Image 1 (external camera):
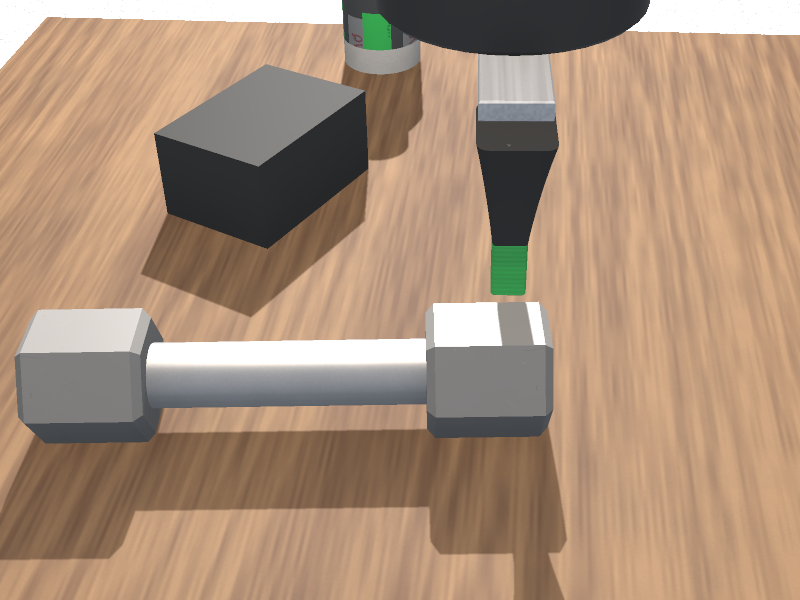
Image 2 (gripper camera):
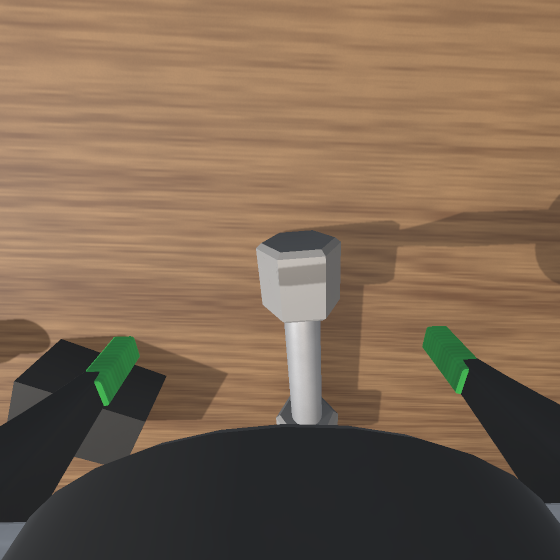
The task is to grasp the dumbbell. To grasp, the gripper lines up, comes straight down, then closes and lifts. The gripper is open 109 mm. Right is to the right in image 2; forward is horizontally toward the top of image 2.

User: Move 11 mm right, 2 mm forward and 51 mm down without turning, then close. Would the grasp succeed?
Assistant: No

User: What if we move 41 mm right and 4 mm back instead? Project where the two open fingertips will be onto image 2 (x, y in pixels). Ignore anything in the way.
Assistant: (245, 353) and (525, 343)

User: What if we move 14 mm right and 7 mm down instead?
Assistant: (181, 334) and (450, 325)

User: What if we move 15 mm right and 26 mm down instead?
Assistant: (194, 309) and (427, 302)

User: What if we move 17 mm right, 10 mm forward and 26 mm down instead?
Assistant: (195, 291) and (437, 283)
